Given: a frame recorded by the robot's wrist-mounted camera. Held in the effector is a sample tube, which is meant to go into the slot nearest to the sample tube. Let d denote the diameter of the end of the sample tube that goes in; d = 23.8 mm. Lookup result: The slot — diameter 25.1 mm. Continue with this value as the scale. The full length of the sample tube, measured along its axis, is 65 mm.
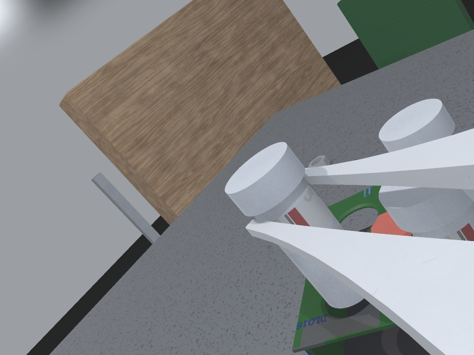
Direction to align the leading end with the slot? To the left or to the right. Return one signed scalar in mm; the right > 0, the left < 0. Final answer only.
-2.2
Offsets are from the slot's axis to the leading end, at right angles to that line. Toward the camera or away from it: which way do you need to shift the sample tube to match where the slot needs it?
Away
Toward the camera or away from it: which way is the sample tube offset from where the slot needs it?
Toward
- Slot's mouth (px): [349, 291]
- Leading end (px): [351, 286]
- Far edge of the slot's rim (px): [338, 278]
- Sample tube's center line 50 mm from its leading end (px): [279, 197]
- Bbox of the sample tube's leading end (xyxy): [329, 266, 375, 307]
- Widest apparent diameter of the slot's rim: 60 px
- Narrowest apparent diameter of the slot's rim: 38 px
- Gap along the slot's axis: 4.2 mm
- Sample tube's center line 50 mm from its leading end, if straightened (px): [279, 197]
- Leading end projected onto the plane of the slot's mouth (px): [357, 293]
